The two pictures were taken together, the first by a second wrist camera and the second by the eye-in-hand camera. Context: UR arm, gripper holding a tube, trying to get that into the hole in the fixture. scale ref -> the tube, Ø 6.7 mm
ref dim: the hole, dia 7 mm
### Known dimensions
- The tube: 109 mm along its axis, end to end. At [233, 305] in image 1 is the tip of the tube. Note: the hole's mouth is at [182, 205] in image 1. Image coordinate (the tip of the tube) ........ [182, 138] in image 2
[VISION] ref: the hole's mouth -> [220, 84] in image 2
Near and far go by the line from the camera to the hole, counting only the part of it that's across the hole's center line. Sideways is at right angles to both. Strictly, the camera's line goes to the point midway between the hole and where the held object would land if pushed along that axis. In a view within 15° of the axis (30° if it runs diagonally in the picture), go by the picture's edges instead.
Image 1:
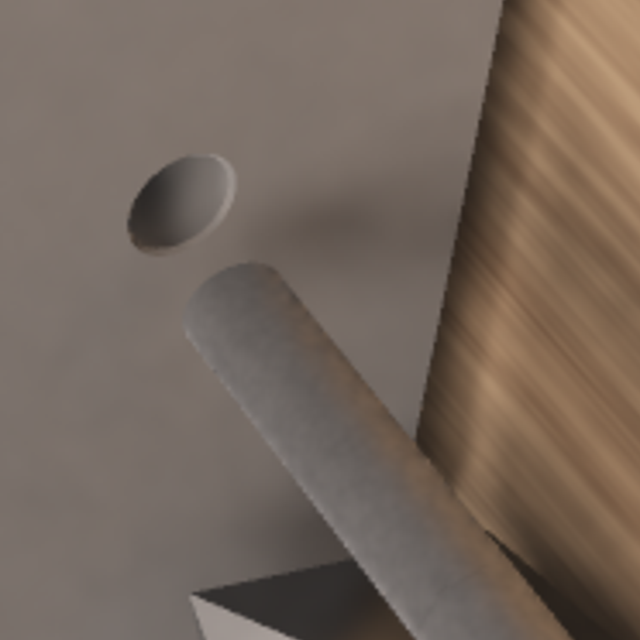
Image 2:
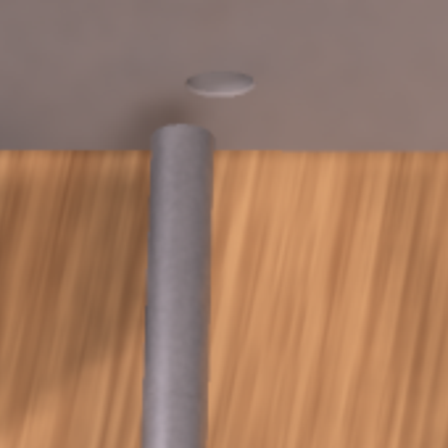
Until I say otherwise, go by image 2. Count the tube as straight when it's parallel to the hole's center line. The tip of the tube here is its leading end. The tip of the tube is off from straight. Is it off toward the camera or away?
away

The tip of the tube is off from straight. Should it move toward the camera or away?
toward

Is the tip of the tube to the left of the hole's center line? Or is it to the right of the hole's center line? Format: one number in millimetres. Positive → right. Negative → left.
-4.0

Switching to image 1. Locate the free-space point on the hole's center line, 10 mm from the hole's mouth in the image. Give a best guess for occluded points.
[278, 291]

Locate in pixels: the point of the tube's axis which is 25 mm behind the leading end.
[436, 565]

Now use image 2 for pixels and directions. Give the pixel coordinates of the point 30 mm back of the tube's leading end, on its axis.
[174, 411]

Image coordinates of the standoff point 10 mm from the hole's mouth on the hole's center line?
[220, 175]

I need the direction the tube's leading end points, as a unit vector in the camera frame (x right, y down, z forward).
[0.04, -0.97, 0.24]

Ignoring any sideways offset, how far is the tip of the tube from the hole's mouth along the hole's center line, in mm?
5.9 mm

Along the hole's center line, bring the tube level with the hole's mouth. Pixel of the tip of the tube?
[183, 84]

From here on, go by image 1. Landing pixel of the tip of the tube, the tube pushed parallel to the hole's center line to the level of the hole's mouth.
[178, 254]

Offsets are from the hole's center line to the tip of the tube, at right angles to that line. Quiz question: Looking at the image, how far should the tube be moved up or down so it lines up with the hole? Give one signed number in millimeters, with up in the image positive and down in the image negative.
+2.4 mm

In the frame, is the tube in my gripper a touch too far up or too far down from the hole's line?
down

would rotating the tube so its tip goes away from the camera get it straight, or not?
no

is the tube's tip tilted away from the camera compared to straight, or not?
yes

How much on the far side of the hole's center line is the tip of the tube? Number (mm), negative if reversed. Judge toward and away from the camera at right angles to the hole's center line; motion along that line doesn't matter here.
3.2

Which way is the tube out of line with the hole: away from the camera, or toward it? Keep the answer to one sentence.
It is out of line away from the camera.
